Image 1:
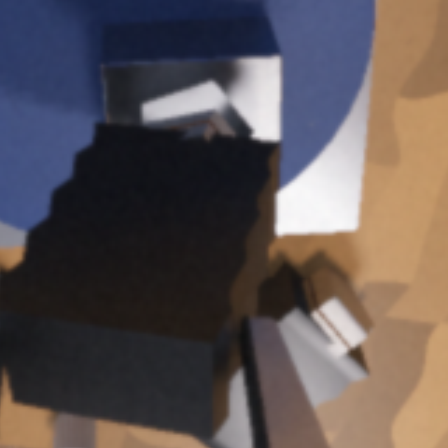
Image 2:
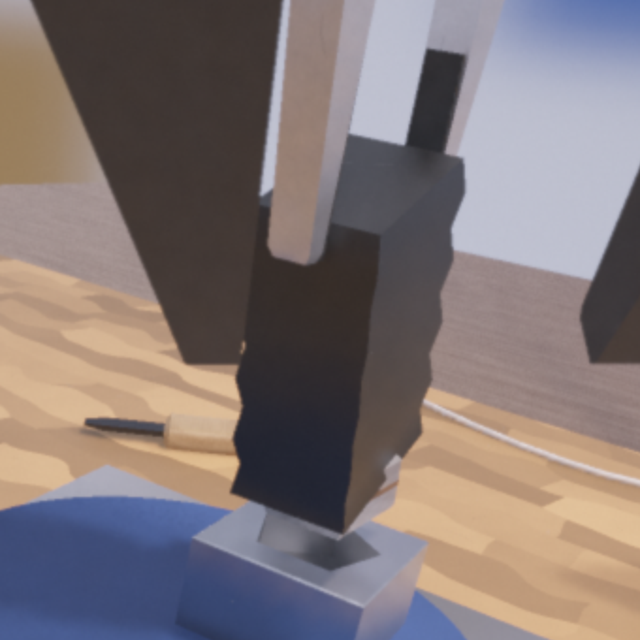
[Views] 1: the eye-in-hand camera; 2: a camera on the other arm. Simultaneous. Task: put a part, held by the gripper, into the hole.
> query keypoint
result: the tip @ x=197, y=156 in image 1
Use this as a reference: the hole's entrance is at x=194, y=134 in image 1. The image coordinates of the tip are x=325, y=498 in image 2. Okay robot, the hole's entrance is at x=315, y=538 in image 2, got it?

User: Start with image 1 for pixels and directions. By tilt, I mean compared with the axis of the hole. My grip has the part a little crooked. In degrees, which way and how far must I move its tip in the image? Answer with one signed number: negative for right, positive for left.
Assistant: 16°
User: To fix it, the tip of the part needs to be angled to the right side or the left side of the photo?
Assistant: It needs to be angled to the left side.
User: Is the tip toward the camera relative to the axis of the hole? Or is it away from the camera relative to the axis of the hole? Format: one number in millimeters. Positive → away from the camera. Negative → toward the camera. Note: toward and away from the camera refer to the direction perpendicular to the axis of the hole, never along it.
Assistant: 0
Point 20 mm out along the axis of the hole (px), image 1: x=200, y=184
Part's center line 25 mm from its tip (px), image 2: x=337, y=397
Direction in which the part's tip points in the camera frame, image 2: [0.00, 0.76, 0.65]
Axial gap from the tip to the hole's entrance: 9 mm
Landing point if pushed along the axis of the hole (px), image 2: x=315, y=538
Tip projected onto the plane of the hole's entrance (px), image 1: x=194, y=134
